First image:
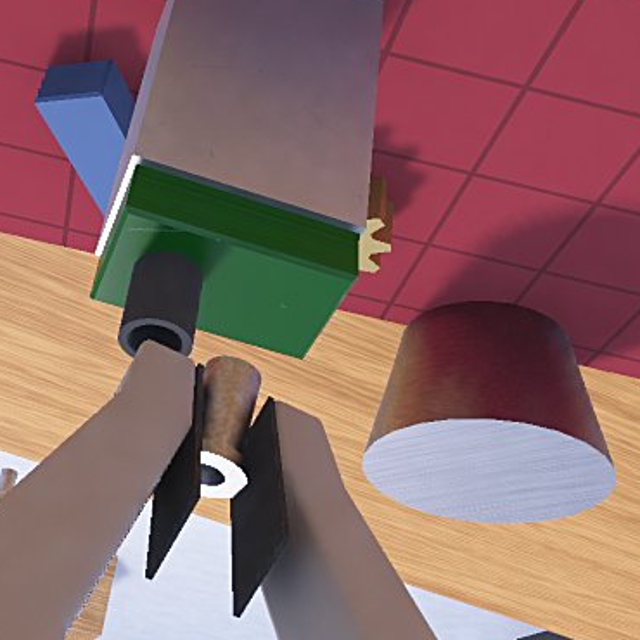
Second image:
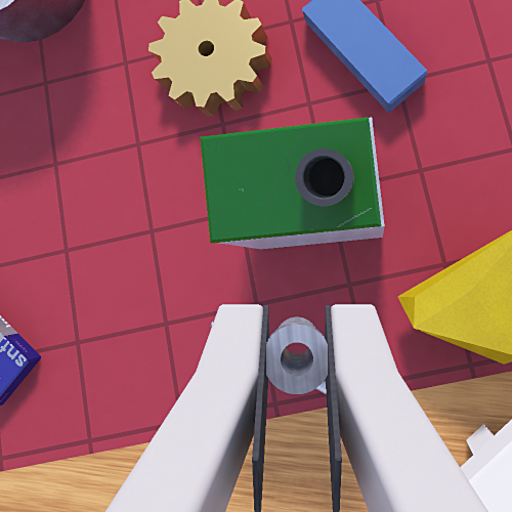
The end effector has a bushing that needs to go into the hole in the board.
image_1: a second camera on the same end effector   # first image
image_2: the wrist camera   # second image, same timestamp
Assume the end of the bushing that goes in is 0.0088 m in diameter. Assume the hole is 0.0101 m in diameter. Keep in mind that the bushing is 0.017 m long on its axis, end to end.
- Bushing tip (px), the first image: x=233, y=374
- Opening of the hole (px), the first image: x=155, y=342
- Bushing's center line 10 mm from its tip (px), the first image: x=217, y=431
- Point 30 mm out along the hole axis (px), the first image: x=127, y=488
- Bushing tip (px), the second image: x=296, y=339
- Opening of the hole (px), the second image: x=323, y=177
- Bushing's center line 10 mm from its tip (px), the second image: x=296, y=350
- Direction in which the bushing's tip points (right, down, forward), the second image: [0.00, 0.11, 0.99]
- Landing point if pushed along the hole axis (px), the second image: x=308, y=312
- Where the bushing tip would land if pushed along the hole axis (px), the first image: x=248, y=248
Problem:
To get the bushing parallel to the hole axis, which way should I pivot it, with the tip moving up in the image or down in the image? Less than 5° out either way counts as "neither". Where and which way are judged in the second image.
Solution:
neither
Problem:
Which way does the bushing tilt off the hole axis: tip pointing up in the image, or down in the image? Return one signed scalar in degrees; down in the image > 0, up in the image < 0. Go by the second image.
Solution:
3
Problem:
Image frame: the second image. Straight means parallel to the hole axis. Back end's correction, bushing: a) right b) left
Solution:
b
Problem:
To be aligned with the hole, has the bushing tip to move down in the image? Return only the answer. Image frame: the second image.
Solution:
No
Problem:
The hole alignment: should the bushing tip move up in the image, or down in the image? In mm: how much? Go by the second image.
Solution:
32.6 mm up
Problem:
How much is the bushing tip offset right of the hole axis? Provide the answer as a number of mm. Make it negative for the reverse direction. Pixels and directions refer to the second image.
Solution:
-3.7
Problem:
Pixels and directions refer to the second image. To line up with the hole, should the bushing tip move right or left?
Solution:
Right
